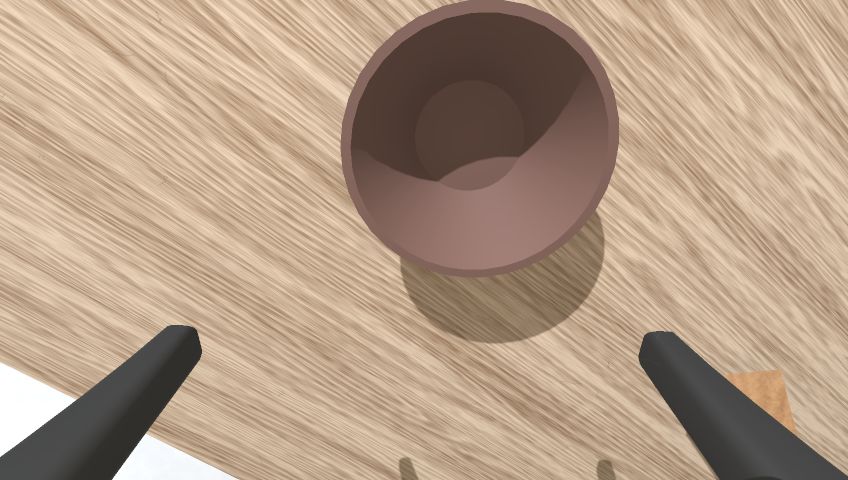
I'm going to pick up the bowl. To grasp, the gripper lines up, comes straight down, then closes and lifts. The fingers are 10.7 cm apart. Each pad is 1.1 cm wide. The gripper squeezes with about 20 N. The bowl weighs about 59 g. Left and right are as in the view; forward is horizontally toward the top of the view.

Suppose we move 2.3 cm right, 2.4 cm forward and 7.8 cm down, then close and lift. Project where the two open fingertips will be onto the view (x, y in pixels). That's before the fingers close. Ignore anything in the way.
(343, 163) and (619, 167)

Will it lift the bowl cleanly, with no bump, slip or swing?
Yes.
